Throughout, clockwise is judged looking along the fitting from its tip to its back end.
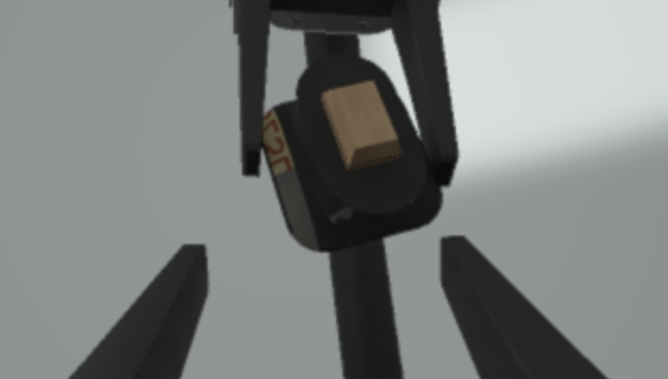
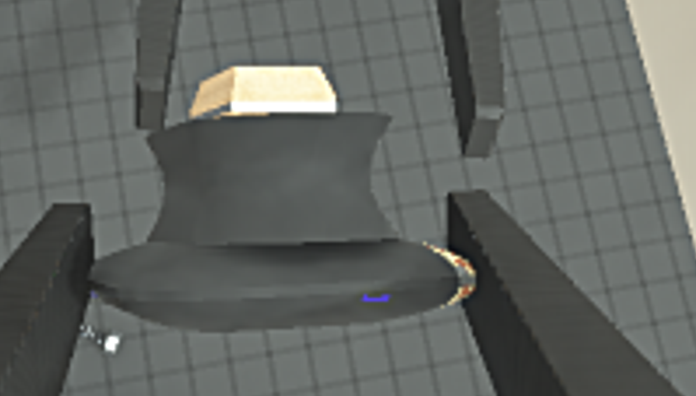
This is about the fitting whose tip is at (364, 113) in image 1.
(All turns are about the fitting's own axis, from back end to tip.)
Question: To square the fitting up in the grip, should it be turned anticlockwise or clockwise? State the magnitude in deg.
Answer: 18° clockwise

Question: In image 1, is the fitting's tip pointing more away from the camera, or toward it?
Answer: toward

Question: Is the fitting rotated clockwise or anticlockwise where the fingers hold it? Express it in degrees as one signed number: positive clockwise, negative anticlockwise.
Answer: -18
